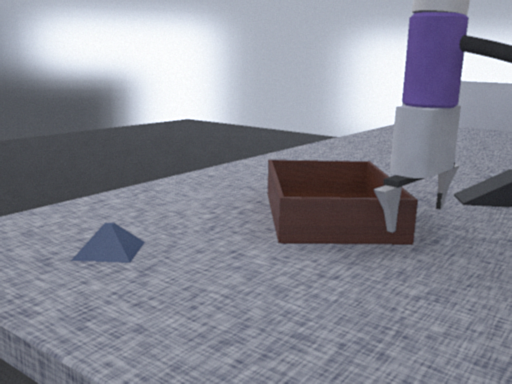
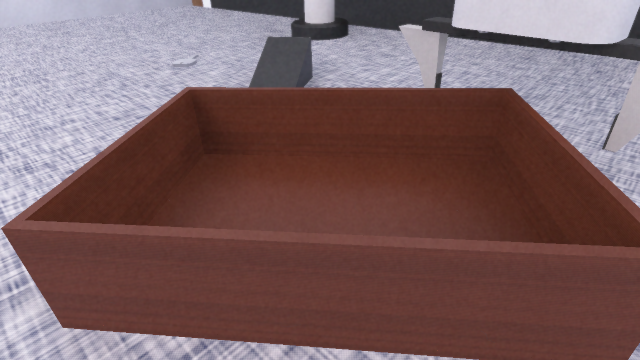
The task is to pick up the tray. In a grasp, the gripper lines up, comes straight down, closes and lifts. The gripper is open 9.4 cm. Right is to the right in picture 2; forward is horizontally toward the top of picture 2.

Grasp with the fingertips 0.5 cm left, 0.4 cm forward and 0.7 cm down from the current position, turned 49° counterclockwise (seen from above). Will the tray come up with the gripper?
No
